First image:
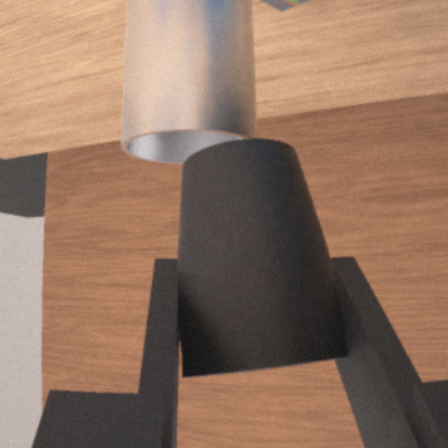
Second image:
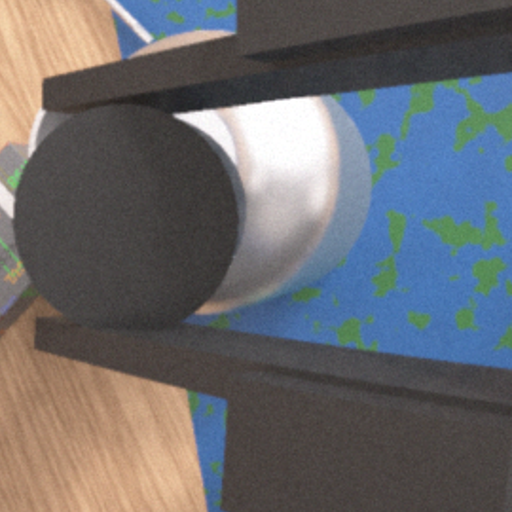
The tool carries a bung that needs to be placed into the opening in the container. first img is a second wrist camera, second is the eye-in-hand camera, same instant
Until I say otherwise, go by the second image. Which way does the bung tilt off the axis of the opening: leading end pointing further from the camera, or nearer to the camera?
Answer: Further
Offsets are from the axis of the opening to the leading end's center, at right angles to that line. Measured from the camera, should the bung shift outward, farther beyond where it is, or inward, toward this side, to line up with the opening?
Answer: Outward
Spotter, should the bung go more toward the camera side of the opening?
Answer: No
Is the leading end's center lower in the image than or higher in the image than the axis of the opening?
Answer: Lower
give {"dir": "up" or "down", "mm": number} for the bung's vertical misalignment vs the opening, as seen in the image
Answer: {"dir": "down", "mm": 7.6}
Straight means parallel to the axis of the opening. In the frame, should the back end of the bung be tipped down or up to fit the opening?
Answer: up
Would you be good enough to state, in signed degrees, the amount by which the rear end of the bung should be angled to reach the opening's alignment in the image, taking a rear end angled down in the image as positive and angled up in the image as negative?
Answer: -4°
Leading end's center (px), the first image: [239, 162]
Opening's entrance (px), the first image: [189, 148]
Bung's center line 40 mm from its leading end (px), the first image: [264, 354]
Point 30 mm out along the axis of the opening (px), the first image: [189, 270]
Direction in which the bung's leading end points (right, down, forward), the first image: [-0.10, -0.93, 0.36]
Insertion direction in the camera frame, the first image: [0.00, -0.98, 0.21]
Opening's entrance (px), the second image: [100, 148]
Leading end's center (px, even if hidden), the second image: [175, 200]
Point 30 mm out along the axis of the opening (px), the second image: [30, 133]
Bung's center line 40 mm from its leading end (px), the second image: [126, 219]
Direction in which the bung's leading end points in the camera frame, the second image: [0.31, -0.04, 0.95]
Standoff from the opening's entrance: 8.2 mm
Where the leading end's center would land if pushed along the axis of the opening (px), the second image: [189, 202]
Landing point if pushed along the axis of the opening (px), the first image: [238, 125]
